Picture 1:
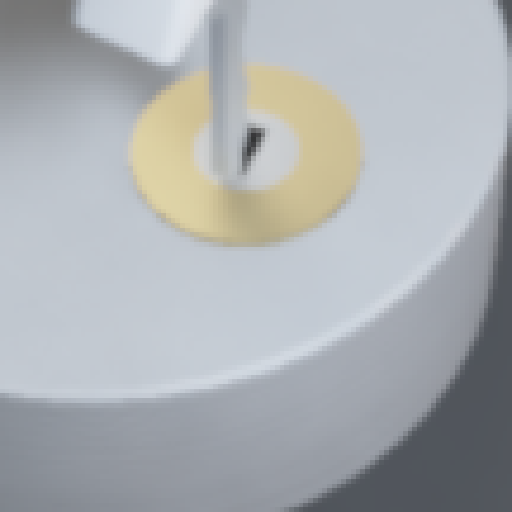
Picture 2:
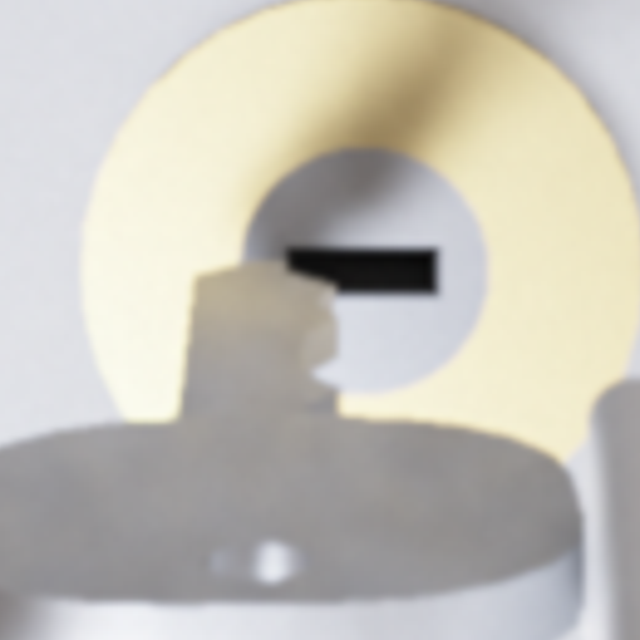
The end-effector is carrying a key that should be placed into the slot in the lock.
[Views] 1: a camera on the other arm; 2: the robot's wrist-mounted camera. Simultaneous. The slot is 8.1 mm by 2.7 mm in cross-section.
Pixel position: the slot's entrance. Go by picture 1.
(246, 149)
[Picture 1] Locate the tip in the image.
(231, 171)
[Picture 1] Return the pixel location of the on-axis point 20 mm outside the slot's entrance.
(243, 42)
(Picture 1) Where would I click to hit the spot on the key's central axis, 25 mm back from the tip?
(228, 26)
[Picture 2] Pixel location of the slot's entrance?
(363, 271)
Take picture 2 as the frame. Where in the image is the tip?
(264, 279)
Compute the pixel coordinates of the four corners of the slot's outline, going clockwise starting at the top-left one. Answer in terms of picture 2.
(286, 246), (440, 246), (440, 297), (286, 297)
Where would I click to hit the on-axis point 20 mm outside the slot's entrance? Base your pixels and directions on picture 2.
(351, 371)
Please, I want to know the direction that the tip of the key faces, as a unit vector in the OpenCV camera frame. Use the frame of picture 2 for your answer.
[-0.05, -0.08, 1.00]
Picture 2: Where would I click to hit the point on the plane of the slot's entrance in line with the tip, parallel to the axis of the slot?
(266, 273)
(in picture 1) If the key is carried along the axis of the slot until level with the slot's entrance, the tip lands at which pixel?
(231, 178)
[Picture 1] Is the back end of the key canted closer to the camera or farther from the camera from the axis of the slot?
Farther
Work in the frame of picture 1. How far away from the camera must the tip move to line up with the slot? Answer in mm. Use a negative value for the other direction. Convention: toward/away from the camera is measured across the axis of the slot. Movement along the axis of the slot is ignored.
5
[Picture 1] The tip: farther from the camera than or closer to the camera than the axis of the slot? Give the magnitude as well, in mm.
Closer, 5 mm
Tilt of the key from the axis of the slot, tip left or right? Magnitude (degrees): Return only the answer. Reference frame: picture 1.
Left, 1 degree
